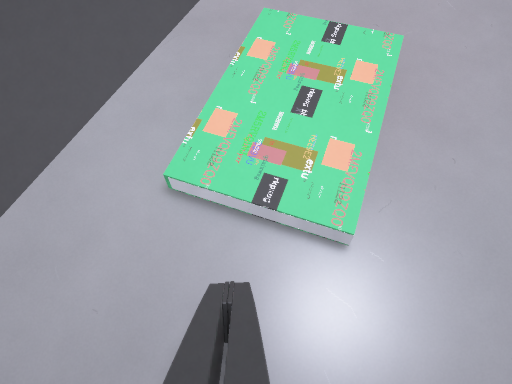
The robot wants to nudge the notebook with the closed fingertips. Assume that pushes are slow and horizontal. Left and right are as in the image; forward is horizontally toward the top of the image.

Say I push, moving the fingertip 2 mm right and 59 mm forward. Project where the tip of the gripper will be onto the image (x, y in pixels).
[240, 165]

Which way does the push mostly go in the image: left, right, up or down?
up

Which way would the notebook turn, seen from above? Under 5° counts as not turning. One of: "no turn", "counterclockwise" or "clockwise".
clockwise
